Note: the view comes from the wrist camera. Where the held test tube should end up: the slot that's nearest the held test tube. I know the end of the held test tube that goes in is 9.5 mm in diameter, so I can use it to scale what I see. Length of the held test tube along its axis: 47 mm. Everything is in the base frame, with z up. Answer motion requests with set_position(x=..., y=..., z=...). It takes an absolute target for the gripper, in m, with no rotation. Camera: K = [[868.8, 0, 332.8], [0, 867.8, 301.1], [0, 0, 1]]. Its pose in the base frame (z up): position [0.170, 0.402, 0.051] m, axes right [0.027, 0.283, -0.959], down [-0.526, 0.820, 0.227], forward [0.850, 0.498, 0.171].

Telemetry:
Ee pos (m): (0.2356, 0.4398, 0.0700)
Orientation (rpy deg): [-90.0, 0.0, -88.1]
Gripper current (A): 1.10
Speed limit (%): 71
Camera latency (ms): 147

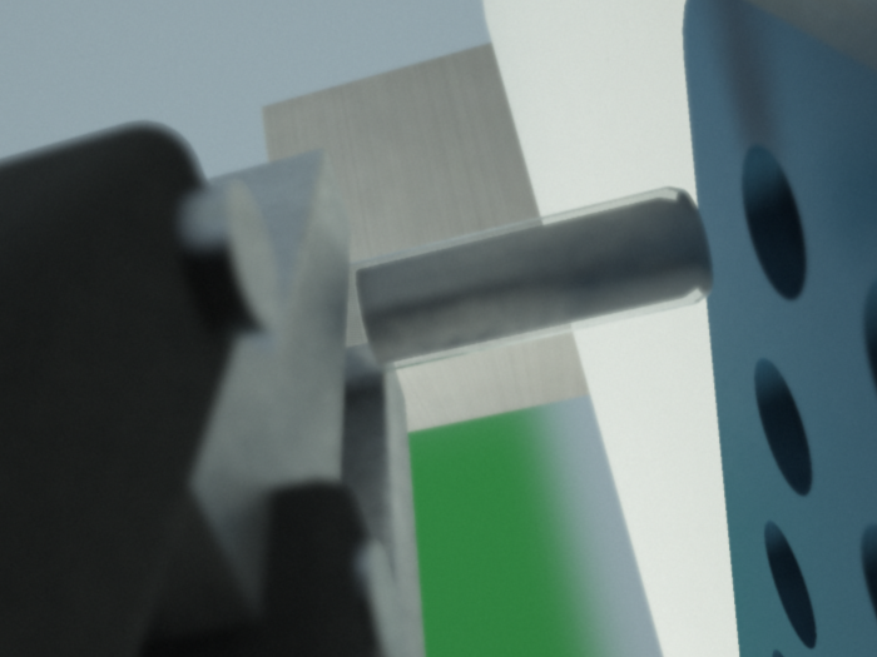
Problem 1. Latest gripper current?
1.10 A
